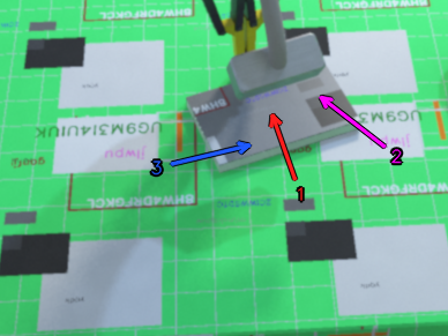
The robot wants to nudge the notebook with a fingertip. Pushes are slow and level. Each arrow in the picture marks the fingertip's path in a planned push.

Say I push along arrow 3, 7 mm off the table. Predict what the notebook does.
It slides, and turns counterclockwise by about 10° (seen from above).
